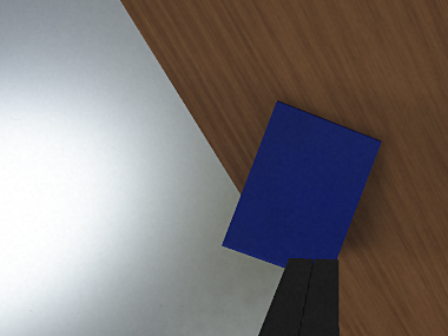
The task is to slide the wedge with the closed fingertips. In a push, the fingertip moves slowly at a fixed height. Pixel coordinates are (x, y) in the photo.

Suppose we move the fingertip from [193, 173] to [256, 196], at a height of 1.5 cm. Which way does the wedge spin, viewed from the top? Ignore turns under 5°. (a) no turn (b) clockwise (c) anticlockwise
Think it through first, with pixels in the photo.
In the photo, it goes mostly right.
The center of mass is at [297, 206]. Projected to the push's height, it's at [295, 210].
The push's line passes through the center of mass.
Pushing right, through the center of mass, slides it with almost no turn.
Answer: a
